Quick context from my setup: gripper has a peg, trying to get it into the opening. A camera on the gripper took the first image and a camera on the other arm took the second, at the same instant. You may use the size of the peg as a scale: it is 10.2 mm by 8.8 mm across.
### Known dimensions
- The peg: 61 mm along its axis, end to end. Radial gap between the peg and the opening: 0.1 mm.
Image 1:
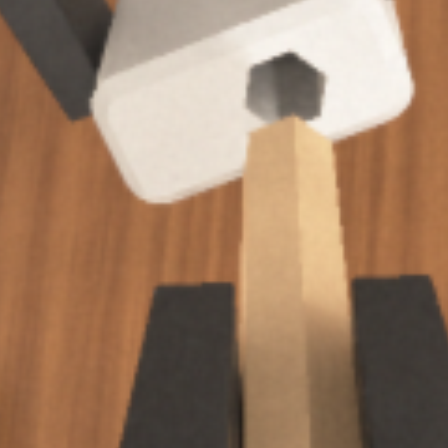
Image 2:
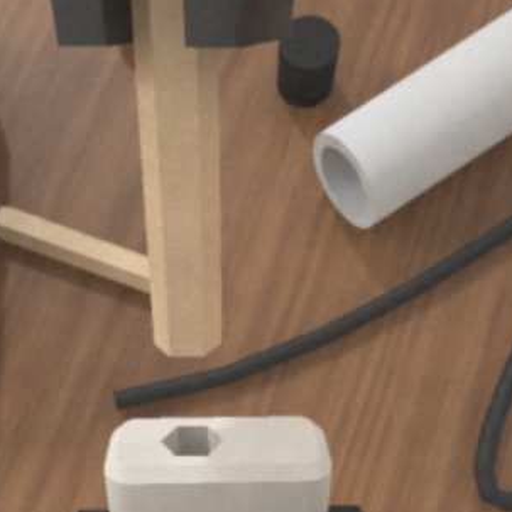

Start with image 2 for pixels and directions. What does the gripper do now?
It's lined up and straight, so slide it straight in.
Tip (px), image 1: (287, 158)
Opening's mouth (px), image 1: (285, 91)
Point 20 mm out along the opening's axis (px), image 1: (288, 168)
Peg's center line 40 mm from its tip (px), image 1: (295, 376)
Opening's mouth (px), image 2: (192, 440)
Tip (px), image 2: (188, 343)
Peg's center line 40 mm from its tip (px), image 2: (175, 37)
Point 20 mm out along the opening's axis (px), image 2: (187, 329)
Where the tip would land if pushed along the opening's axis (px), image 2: (192, 440)
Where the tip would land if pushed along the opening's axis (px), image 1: (284, 91)
